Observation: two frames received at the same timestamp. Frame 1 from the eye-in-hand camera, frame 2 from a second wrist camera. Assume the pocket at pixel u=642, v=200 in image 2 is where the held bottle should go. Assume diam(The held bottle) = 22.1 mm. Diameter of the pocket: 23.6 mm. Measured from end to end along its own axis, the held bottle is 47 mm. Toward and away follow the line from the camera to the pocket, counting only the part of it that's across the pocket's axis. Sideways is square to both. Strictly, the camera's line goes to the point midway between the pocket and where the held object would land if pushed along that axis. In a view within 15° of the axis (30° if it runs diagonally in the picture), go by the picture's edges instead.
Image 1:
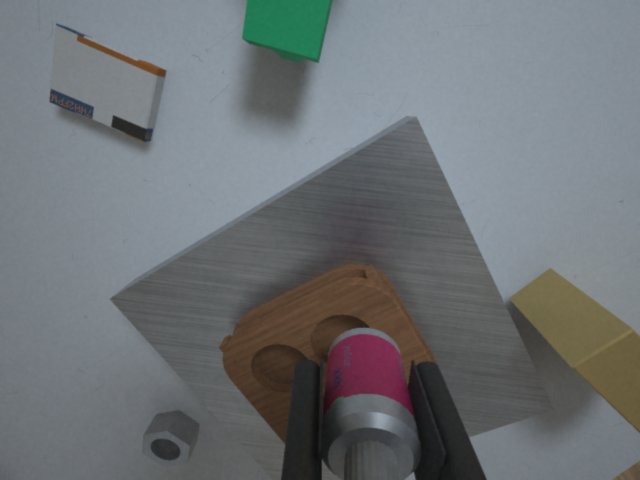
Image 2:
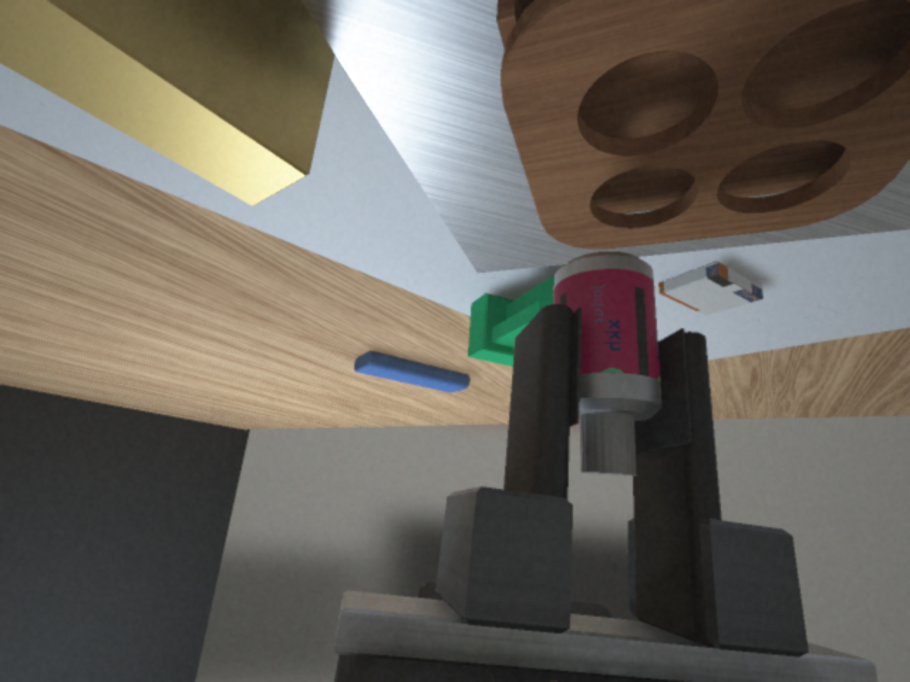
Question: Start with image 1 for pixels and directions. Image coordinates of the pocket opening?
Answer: (342, 342)
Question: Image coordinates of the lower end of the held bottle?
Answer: (363, 354)
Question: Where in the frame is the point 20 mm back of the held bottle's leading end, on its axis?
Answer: (367, 405)
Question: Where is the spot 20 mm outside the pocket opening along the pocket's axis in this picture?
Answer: (342, 383)
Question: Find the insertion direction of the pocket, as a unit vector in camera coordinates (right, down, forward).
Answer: [0.07, -0.36, 0.93]
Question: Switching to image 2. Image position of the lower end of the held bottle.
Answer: (602, 269)
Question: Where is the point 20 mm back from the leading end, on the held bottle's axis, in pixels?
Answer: (604, 350)
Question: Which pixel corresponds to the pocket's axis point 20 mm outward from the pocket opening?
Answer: (647, 277)
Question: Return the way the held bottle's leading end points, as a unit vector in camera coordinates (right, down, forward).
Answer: [0.06, -0.96, 0.29]
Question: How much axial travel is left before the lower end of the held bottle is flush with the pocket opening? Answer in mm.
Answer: 15 mm
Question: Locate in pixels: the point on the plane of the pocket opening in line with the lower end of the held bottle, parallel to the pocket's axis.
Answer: (600, 213)
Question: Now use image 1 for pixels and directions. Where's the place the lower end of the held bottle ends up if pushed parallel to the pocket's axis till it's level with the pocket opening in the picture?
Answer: (361, 325)
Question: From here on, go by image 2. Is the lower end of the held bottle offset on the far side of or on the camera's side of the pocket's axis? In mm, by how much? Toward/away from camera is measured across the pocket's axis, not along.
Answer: 3 mm to the far side
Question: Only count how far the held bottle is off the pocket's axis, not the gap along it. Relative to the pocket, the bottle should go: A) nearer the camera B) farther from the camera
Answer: A
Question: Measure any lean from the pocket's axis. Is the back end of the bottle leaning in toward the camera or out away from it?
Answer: away
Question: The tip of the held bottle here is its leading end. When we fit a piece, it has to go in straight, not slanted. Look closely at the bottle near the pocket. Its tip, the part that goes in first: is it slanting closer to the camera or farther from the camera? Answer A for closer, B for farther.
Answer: A
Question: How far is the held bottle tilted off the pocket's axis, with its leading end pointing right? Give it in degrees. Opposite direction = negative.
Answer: 0
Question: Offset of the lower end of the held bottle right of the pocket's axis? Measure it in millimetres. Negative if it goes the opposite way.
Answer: -10
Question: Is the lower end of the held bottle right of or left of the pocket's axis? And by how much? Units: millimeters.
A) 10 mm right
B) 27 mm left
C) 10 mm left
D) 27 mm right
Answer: C
